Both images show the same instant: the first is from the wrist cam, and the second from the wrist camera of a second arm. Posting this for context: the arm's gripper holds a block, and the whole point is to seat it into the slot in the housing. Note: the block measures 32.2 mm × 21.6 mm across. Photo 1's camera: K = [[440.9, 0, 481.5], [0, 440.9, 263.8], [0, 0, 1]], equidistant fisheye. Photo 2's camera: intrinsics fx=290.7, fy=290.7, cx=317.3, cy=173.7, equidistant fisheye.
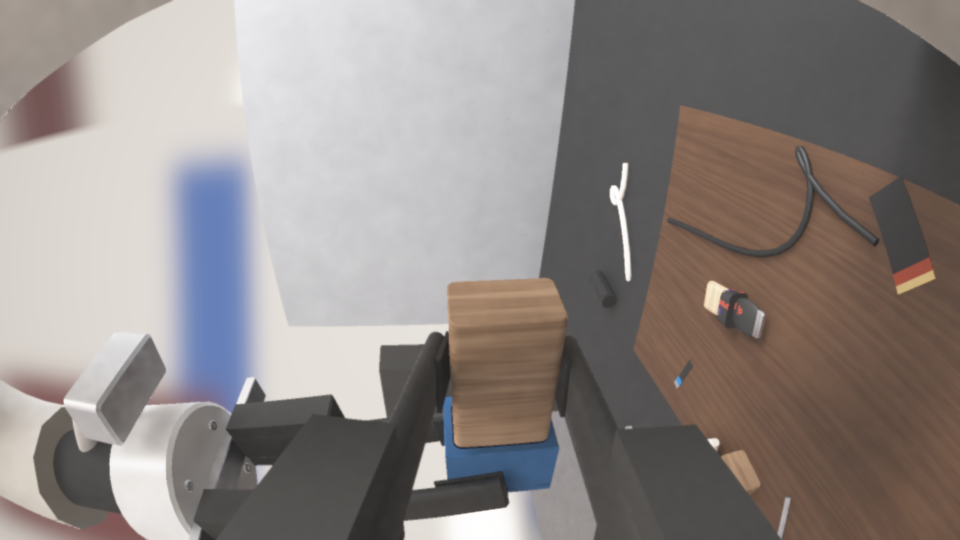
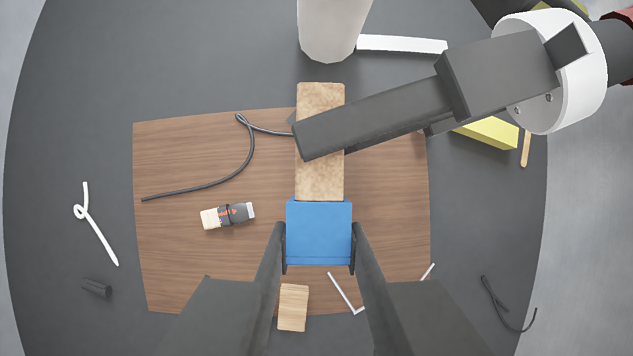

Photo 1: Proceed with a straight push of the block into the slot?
Yes. It's lined up and straight, so push it straight in.
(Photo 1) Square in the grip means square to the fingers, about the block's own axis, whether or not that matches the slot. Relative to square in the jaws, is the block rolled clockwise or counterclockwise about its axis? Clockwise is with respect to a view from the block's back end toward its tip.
counterclockwise
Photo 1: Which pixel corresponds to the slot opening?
x=498, y=421
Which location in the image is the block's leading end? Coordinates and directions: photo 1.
x=498, y=421
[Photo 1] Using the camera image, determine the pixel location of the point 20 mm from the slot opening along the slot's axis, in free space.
x=500, y=382
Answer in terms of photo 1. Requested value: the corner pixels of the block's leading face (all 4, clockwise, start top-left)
x=453, y=402, x=537, y=397, x=547, y=440, x=455, y=447
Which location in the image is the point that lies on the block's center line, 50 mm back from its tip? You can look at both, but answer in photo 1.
x=504, y=307
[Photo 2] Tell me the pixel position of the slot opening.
x=318, y=198
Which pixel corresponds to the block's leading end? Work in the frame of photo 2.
x=318, y=198
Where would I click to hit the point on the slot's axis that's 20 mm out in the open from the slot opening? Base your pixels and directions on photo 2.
x=319, y=157
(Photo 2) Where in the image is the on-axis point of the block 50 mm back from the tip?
x=320, y=97
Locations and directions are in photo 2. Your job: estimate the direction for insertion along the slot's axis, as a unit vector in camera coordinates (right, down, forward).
[-0.02, 1.00, 0.00]
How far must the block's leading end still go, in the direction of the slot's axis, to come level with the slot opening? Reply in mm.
0.2 mm
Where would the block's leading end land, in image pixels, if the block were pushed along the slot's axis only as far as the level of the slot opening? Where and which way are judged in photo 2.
x=318, y=198
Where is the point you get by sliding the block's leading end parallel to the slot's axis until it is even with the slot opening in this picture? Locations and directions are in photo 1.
x=498, y=421
